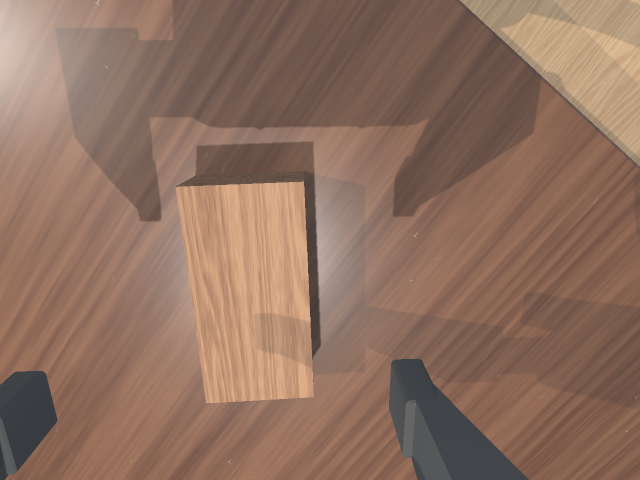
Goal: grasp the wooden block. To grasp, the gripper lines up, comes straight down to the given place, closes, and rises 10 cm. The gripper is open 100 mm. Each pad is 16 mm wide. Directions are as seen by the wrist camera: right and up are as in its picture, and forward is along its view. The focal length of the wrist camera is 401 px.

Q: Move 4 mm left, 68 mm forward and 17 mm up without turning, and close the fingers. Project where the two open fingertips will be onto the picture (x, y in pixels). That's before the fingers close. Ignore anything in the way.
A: (140, 302) and (355, 296)

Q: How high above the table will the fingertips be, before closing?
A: 28 mm

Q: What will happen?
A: It's held firmly, and lifts cleanly.

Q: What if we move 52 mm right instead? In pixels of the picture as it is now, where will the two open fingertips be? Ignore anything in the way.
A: (228, 396) and (559, 385)

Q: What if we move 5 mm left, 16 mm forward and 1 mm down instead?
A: (69, 381) and (367, 372)

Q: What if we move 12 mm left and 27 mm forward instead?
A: (70, 367) and (344, 358)

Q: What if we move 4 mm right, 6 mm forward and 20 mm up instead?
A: (79, 325) and (399, 316)
